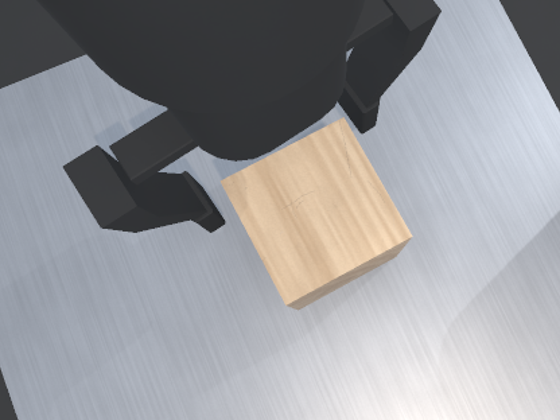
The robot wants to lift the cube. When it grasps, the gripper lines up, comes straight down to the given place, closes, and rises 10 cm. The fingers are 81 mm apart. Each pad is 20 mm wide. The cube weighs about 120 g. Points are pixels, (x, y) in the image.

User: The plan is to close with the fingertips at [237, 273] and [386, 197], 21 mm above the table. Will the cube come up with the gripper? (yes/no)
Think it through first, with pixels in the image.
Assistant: Way in: clear.
The fingers overlap it by 37 mm from their tips.
Width at the pads: 57 mm
Once gripped, the pads press on it head-on.
Weight: about 120 g
Center of mass: [318, 223], 2 mm horizontally from the middle of where it's gripped
The pads can hold that.
Answer: yes
